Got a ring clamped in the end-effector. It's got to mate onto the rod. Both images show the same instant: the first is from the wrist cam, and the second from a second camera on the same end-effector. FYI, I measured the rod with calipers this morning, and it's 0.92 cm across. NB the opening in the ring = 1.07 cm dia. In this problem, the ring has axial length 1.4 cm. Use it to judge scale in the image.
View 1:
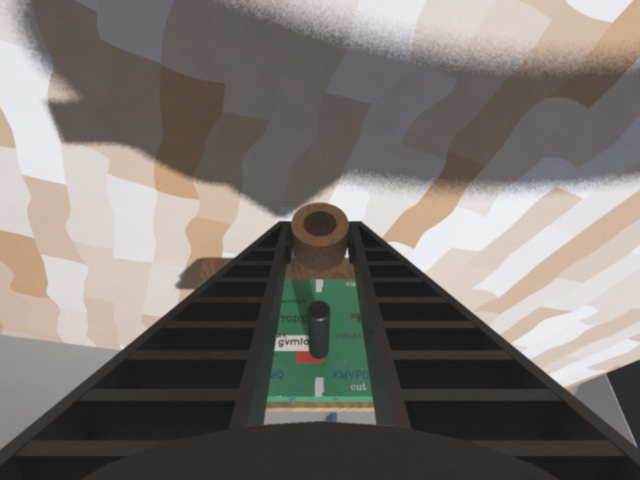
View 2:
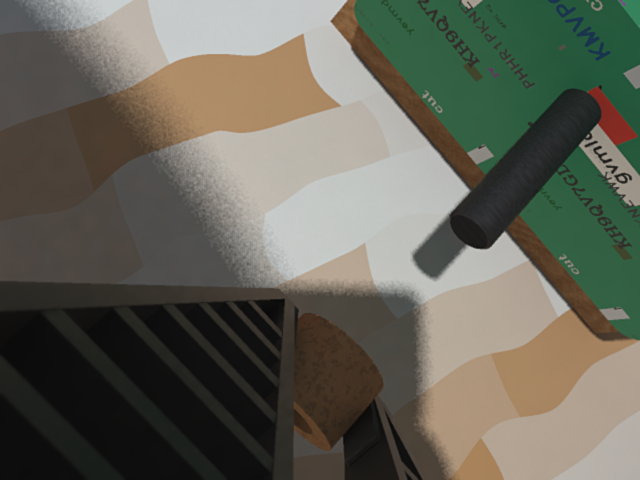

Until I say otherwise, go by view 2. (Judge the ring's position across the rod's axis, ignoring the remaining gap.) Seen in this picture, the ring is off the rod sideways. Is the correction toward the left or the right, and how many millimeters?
Toward the right, 2.5 mm

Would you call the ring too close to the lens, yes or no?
No

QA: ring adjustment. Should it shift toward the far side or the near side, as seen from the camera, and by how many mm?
Near side, 6.8 mm

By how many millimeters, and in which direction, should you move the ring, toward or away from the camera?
6.8 mm toward the camera
